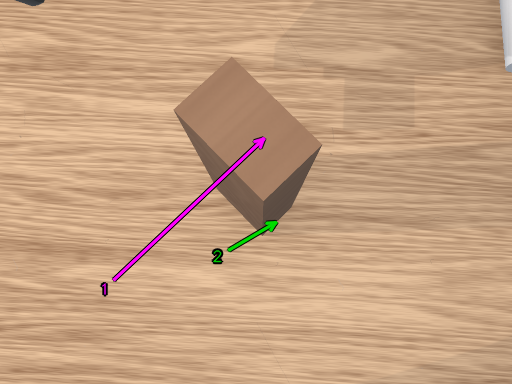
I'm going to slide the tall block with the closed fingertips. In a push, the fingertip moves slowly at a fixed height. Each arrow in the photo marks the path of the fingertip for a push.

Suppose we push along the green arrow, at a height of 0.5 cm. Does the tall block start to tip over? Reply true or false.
false
